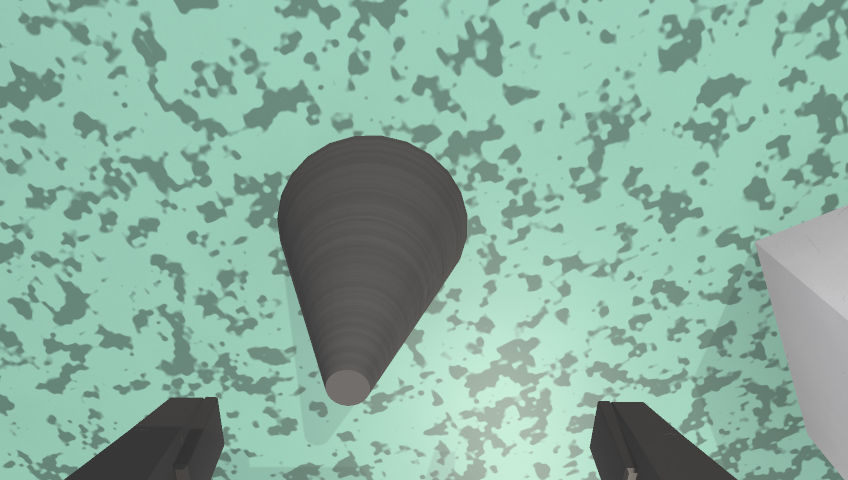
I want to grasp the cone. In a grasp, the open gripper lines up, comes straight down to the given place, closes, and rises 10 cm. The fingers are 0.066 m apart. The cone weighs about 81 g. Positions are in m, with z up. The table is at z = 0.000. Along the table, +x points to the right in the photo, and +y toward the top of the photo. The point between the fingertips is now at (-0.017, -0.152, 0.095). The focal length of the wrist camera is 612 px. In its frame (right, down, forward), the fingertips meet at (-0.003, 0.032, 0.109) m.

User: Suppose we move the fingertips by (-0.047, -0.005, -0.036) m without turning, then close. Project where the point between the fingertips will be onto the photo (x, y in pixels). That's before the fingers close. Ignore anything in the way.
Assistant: (209, 334)

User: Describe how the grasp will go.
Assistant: A finger hits the cone on the way in.

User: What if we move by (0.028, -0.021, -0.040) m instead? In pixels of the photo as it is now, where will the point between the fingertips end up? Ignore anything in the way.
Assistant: (521, 376)
